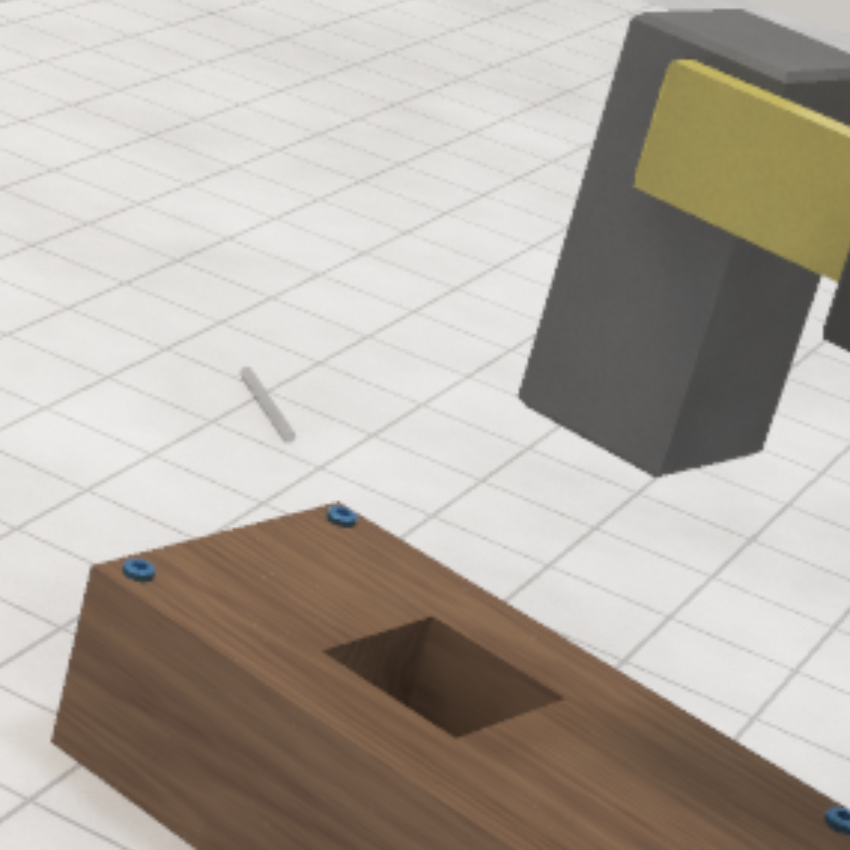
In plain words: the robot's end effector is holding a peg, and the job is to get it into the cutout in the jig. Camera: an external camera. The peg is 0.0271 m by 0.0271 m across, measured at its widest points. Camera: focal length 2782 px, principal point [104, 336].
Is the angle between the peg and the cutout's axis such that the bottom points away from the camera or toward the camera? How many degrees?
1.0° toward
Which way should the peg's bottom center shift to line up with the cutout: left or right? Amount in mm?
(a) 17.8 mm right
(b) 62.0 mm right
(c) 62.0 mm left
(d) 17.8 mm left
d
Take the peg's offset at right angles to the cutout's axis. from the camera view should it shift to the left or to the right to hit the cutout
to the left
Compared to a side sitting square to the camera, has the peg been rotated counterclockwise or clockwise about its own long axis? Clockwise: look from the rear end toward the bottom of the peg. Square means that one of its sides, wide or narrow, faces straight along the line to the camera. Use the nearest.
clockwise
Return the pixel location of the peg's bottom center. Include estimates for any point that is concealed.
[637, 431]
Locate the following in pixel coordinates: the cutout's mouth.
[443, 674]
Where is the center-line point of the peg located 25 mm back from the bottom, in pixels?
[686, 279]
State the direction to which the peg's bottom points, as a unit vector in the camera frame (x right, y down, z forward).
[-0.22, 0.91, 0.36]
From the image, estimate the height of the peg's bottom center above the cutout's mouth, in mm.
48.3
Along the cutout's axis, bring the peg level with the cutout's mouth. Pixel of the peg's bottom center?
[553, 705]
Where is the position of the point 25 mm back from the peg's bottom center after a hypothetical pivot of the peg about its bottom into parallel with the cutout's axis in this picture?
[683, 279]
